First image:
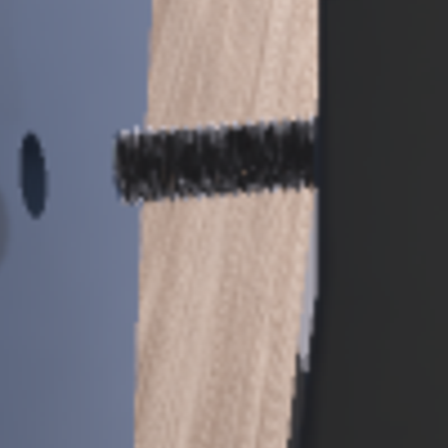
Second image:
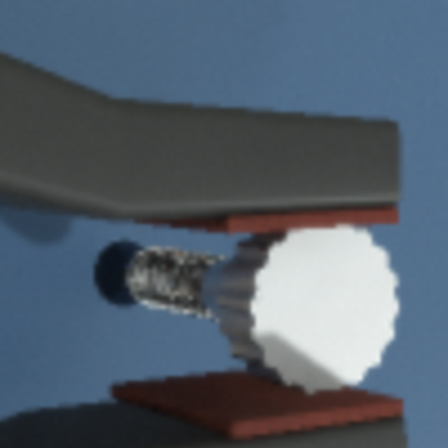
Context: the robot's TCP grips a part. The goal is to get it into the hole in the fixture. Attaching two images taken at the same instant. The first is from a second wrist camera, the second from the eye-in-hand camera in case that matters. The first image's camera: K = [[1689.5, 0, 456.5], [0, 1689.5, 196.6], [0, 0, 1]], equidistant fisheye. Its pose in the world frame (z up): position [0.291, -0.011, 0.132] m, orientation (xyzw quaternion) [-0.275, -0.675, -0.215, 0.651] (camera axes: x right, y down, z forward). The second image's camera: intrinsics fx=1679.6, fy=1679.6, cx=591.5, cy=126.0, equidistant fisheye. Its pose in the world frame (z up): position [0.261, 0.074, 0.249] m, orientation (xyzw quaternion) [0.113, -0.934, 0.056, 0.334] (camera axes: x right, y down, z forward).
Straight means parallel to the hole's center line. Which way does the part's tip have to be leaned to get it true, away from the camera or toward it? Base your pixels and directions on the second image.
Away
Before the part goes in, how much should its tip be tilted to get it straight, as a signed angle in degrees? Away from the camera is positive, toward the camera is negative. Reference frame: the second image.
+2°
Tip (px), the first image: (120, 168)
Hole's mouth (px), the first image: (33, 175)
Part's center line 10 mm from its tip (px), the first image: (249, 157)
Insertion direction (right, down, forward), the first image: [-1.00, 0.07, 0.06]
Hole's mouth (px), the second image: (124, 273)
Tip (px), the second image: (152, 276)
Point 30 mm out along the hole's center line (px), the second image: (263, 289)
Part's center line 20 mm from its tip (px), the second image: (254, 294)
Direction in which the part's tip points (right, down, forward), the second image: [-0.66, 0.00, 0.75]
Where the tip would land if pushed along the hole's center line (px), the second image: (124, 272)
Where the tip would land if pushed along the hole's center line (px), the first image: (33, 174)
